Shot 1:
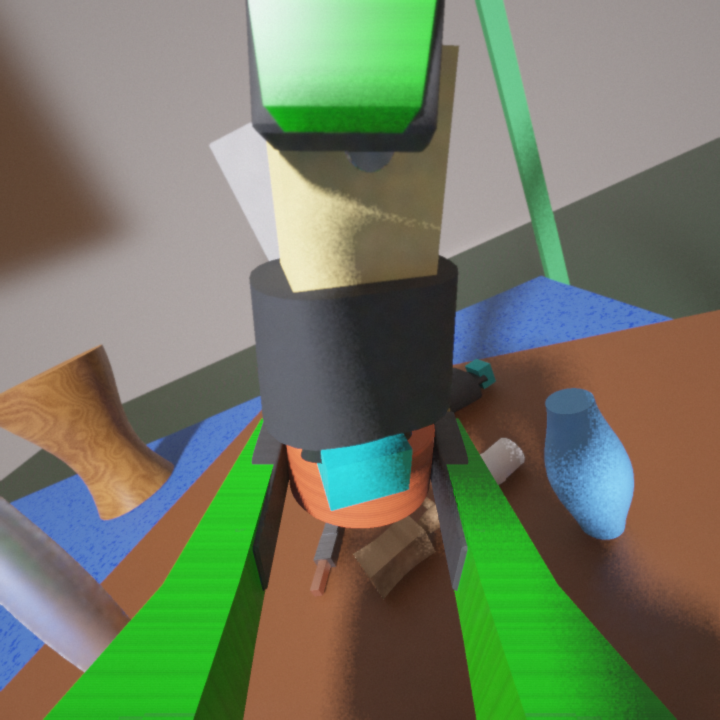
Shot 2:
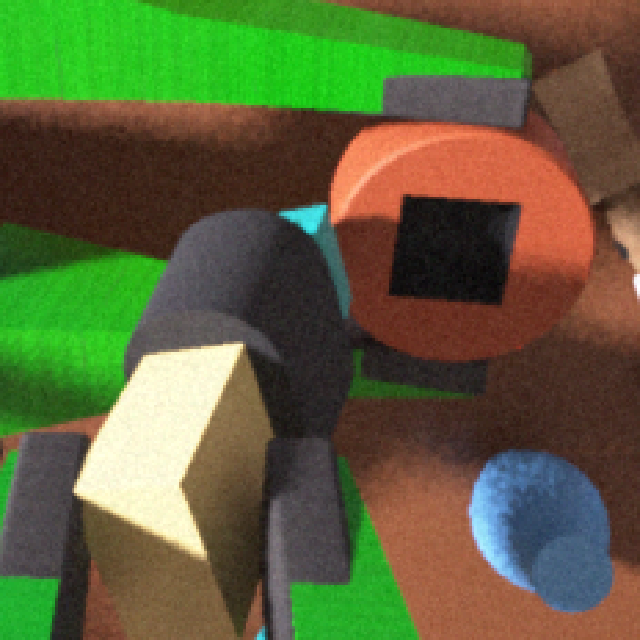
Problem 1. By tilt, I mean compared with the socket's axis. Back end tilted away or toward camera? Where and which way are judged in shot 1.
toward
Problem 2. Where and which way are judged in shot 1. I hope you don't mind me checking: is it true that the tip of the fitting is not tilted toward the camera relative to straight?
Yes
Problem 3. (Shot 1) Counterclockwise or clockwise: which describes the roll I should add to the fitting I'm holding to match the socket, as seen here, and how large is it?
Clockwise, 20°.
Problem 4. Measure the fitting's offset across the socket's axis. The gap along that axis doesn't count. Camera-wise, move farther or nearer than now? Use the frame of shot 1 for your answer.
Farther
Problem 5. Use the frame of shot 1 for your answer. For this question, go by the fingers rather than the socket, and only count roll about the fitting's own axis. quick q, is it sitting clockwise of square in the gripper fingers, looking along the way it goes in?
no
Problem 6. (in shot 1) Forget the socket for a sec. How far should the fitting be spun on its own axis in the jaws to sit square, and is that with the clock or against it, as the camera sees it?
20 degrees with the clock
